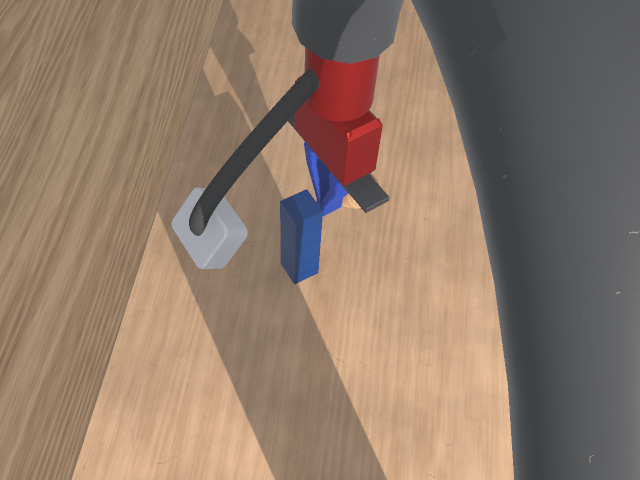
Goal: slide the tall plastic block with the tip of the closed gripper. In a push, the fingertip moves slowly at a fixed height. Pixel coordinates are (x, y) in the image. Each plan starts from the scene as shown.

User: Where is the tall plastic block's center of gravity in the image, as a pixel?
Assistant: (300, 239)

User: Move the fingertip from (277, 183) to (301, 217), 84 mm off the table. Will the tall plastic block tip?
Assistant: Yes.

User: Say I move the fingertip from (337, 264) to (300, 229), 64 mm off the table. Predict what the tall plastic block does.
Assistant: It starts to tip over.
